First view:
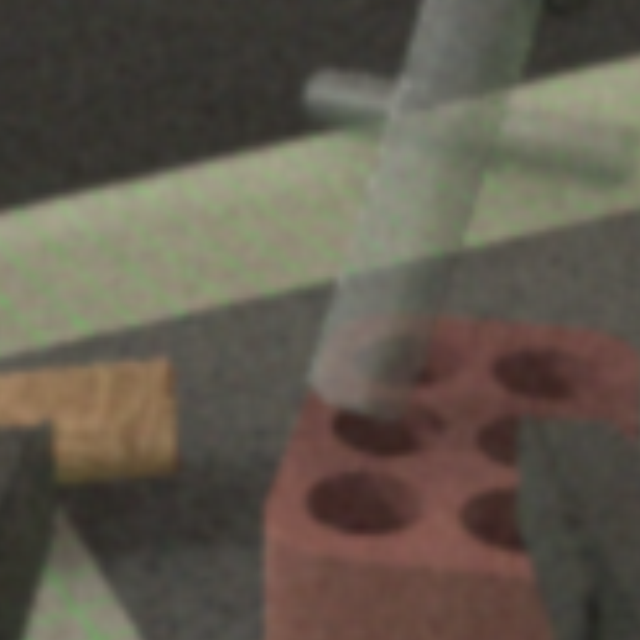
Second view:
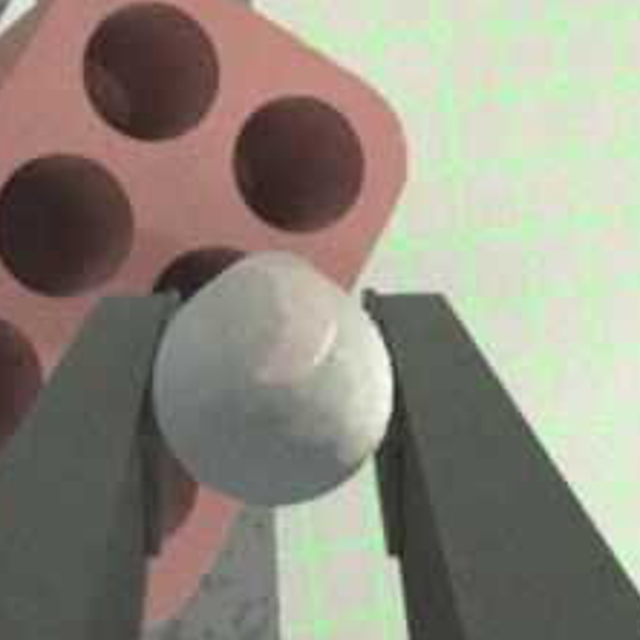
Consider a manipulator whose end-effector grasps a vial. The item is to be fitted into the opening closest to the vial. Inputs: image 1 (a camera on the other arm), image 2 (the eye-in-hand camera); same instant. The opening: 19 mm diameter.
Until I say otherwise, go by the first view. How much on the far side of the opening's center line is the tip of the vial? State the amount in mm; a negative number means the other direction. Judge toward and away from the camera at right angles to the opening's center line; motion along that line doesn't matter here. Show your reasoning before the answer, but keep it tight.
The first view: tip at (356, 400), opening at (388, 427)
The second view: tip at (271, 316), opening at (215, 317)
Let g be the gap along the axis, d the offset away from the first view's camera, and s the offset to the right in the first view
s ≈ -5.3 mm
In the first view it looks 4.2 mm out along the axis: 0.87 g + 0.49 d = 4.2
In the second view it looks 0.2 mm across the axis (down is positive): 0.91 d - 0.41 s = 0.2
Solving: g = 6.0 mm, d = -2.2 mm
Final answer: -2.2

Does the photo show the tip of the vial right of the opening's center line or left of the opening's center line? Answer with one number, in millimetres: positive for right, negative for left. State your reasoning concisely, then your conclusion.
Tip at (356, 400), opening at (388, 427)
Gap along the axis ≈ 6.0 mm
Pushed straight in, it lands at (356, 432)
Its miss has a component of 32.5 px left
Scale that way ≈ 6.12 px/mm
Offset = 32.5 / 6.12 = 5.3 mm
Final answer: -5.3

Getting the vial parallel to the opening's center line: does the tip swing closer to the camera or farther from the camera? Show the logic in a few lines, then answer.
If it were straight, the vial would be seen about 61° from end-on
It's seen about 72° from end-on
Its rear end leans 72 - 61 = 11° farther from the camera, so its tip points closer to the camera
Final answer: farther

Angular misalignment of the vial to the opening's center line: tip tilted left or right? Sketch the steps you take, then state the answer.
Tip at (356, 400)
50 mm back along its center line: (449, 107)
If it were straight, that would be at (361, 109)
The difference has a component of 89.5 px right
At about 6.5 px/mm, that's 89.5 / 6.5 = 13.8 mm
Its rear end leans asin(13.8 / 50) = 16° that way, so its tip points left
Final answer: left
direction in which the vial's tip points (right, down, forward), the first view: [-0.27, 0.93, 0.24]
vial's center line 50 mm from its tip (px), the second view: (271, 338)
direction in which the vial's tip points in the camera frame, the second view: [0.04, 0.06, 1.00]
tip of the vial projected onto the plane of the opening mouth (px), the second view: (257, 317)
